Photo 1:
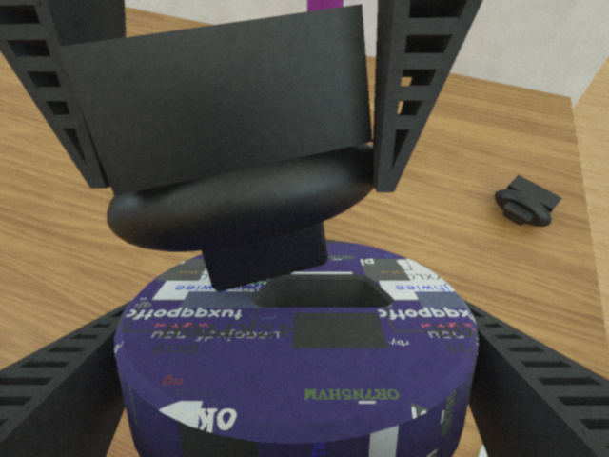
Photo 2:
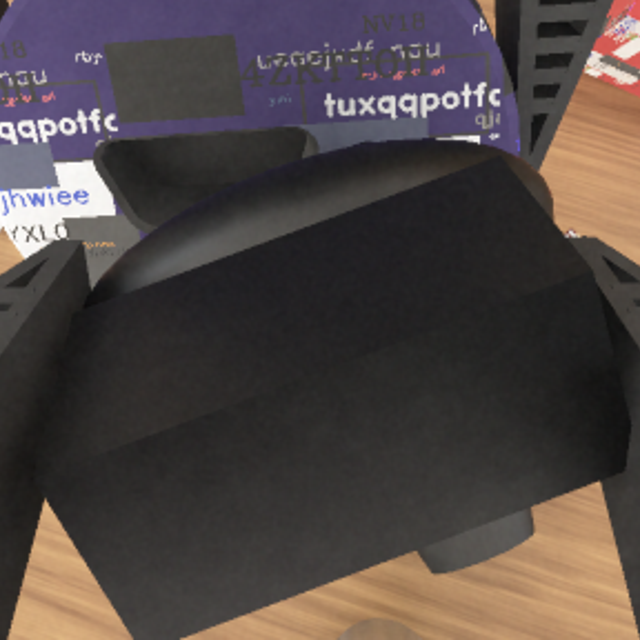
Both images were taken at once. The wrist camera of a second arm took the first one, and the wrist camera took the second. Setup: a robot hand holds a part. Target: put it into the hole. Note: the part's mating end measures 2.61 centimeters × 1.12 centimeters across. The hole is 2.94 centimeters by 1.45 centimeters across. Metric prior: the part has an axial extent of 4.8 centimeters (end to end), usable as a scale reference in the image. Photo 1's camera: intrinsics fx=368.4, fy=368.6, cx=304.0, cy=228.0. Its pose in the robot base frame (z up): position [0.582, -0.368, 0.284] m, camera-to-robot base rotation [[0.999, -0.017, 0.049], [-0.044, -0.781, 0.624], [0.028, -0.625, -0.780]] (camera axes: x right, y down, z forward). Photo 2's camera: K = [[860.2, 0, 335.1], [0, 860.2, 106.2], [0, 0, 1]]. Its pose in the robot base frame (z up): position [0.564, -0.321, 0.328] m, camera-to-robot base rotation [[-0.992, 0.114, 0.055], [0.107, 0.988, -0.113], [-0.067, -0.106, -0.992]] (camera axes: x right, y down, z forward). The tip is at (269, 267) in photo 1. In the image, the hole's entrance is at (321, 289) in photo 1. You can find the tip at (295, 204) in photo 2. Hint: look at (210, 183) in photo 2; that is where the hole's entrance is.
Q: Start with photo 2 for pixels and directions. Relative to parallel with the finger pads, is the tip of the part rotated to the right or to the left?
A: Left
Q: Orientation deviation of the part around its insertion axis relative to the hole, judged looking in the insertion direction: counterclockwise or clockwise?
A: counterclockwise
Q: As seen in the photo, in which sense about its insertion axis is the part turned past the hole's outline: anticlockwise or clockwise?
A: anticlockwise
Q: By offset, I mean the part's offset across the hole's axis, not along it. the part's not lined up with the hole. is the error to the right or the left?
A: to the right
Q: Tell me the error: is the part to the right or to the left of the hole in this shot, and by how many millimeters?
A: To the right, 12 millimeters
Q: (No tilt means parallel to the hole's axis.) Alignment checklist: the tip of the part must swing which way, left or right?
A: right
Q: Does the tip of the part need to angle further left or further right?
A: Further right
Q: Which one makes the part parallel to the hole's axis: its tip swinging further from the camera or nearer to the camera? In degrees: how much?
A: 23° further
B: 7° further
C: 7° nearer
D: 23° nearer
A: C
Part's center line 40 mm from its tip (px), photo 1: (229, 82)
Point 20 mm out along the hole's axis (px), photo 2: (188, 271)
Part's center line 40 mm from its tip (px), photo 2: (340, 403)
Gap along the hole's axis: 5 mm
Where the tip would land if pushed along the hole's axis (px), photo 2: (297, 184)
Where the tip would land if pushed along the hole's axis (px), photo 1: (270, 286)
